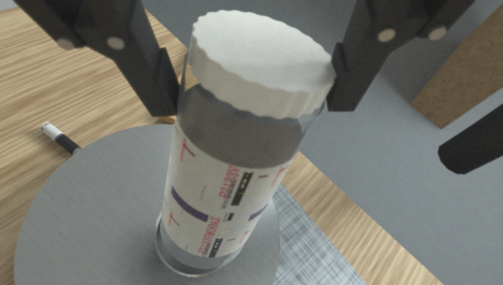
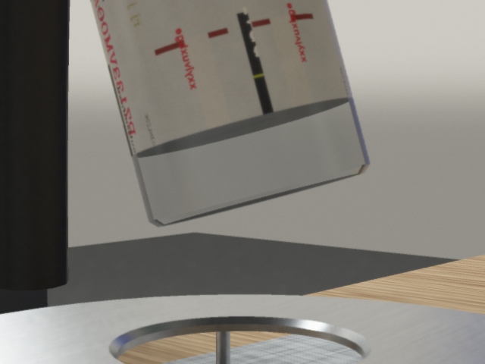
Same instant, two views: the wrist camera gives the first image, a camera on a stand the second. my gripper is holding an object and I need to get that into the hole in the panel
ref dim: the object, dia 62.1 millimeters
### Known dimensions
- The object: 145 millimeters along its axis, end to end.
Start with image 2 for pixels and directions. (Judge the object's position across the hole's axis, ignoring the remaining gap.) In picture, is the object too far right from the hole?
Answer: Yes

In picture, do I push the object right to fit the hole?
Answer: No

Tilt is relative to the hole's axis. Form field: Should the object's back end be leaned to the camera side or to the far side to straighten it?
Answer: The back end should be leaned 3° to the camera side.

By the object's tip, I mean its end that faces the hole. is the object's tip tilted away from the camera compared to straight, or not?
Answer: no

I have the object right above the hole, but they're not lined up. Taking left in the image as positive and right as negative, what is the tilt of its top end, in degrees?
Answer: 15°

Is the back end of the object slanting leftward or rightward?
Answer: It slants leftward.

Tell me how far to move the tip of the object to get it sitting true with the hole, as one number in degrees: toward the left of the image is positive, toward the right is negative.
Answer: 15°

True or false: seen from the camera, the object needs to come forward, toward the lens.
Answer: True

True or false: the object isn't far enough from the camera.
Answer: False

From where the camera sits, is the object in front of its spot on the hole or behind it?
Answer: behind
